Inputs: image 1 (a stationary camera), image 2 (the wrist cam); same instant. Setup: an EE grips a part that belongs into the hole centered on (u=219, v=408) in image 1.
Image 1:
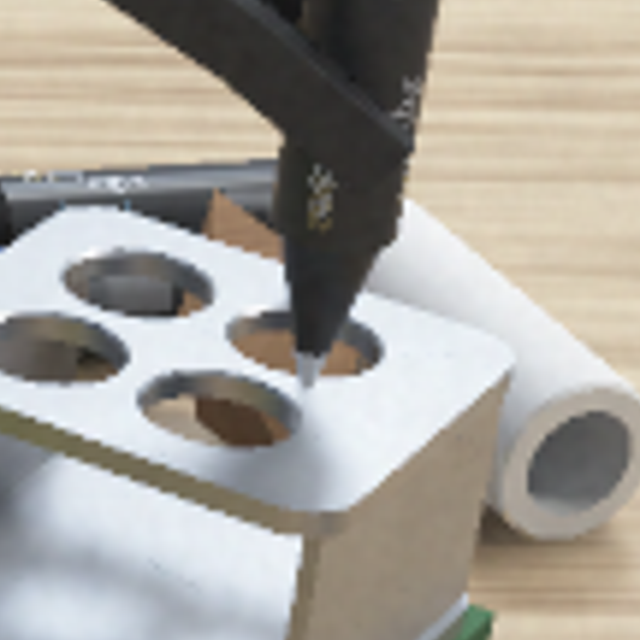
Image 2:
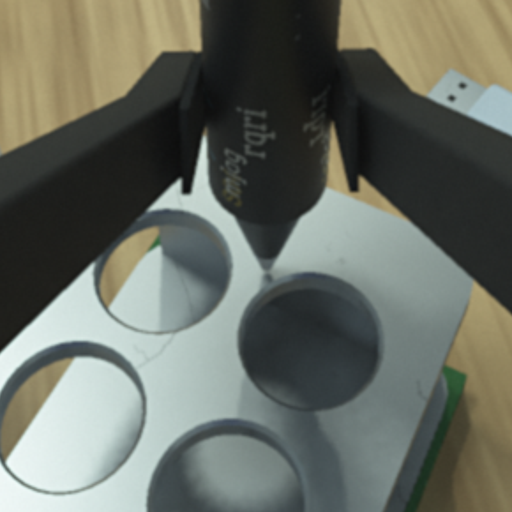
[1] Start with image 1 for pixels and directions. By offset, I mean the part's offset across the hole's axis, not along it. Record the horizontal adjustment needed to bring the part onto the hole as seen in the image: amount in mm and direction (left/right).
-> 12.0 mm left
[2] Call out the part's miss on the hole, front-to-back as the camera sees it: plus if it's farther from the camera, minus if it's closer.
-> +8.4 mm
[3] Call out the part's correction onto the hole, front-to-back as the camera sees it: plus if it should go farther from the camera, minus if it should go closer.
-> -8.4 mm
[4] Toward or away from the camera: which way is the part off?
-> Away from the camera
